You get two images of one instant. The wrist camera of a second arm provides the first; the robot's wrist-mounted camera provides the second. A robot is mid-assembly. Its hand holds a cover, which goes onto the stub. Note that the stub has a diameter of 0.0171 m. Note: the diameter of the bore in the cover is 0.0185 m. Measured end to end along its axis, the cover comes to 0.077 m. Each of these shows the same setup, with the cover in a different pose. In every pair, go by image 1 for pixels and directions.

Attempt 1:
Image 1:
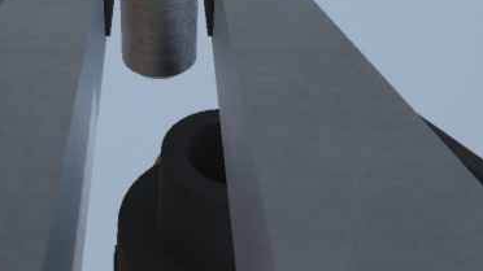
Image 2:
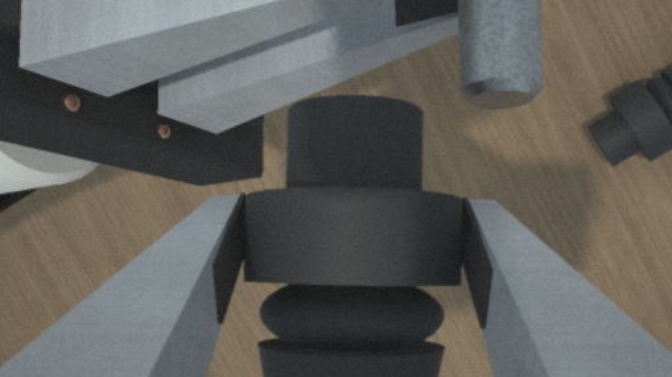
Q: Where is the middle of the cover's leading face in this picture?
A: [233, 152]
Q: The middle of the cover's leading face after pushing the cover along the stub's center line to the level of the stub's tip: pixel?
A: [233, 142]
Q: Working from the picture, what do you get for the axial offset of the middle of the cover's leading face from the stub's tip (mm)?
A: 2.4

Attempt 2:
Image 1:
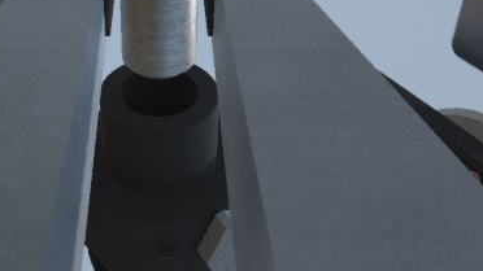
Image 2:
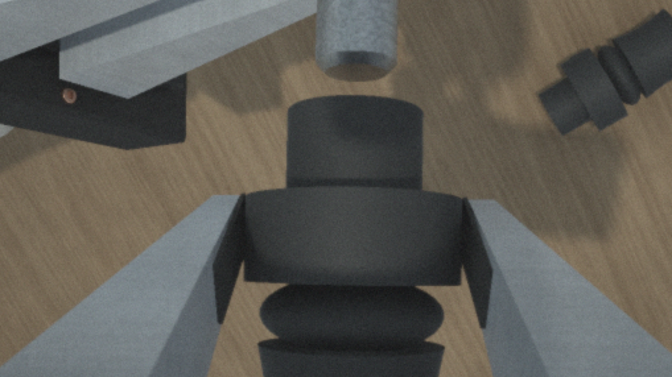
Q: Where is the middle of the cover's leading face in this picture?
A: [159, 90]
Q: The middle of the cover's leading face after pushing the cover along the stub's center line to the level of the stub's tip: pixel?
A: [159, 62]
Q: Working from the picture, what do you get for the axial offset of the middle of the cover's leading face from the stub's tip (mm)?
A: 8.2

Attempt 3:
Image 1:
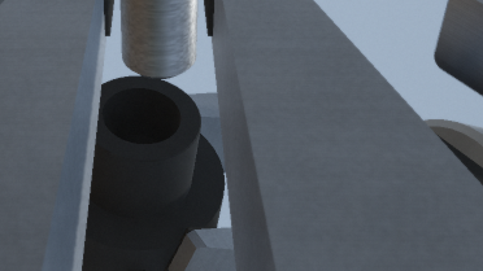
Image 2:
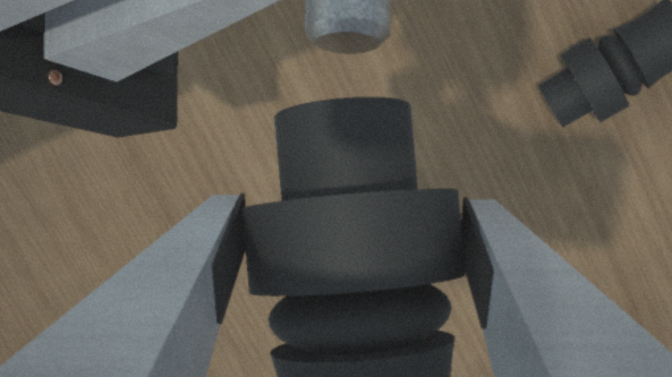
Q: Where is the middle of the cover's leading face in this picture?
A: [141, 114]
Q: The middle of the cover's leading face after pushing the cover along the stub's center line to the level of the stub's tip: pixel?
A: [141, 70]
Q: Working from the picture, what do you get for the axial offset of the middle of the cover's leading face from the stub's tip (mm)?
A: 12.5

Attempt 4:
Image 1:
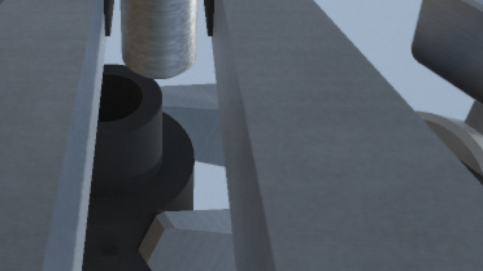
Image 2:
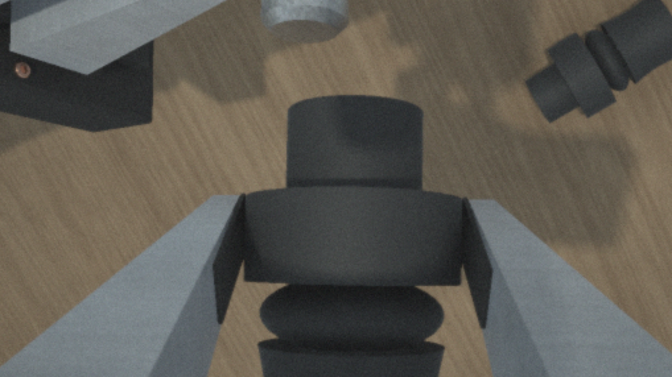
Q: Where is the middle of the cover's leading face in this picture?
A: [105, 97]
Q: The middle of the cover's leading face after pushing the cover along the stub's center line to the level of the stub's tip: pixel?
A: [103, 51]
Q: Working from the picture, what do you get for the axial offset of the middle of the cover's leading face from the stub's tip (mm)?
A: 13.4
